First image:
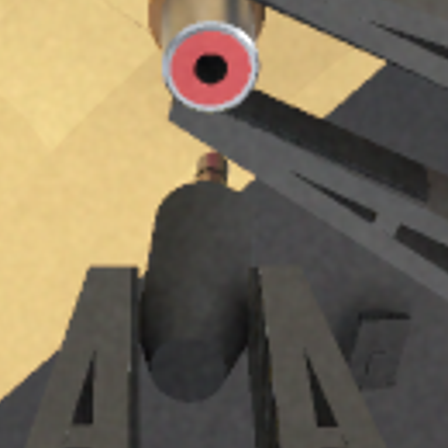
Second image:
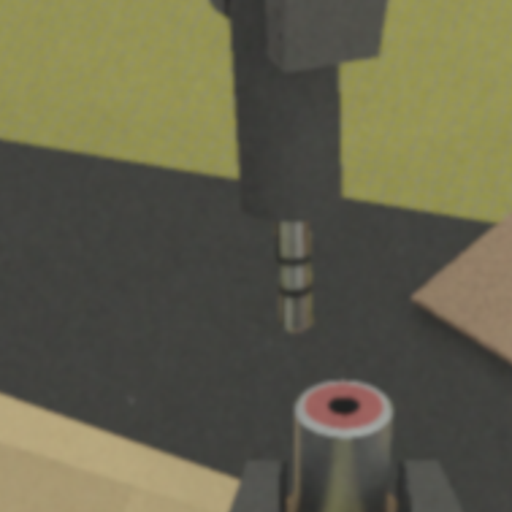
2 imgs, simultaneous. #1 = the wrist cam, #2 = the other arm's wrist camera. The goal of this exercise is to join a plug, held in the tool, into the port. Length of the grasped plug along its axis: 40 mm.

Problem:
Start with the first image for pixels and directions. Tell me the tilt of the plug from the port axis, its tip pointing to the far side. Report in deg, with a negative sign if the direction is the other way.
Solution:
1
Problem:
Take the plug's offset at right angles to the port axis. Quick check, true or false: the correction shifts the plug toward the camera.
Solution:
True
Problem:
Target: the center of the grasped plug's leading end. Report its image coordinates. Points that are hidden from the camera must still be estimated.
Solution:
(213, 164)
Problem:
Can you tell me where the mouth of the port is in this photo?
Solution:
(210, 68)
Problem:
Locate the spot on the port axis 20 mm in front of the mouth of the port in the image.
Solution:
(217, 149)
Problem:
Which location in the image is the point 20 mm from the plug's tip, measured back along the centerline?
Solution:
(201, 256)
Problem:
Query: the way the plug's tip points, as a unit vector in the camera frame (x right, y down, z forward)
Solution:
[0.09, -0.50, 0.86]
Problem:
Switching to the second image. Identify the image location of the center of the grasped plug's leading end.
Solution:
(296, 326)
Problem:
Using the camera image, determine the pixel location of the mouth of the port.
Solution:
(343, 406)
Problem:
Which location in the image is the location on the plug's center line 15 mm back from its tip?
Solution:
(291, 193)
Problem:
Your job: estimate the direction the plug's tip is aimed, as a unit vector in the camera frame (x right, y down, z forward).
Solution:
[0.04, 0.84, 0.54]
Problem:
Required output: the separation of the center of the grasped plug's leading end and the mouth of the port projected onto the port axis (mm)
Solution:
11.8 mm
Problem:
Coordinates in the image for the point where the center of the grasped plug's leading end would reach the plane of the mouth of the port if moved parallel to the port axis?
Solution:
(296, 417)
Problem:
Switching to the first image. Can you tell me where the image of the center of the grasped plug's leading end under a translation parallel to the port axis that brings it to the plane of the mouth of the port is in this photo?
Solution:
(209, 116)
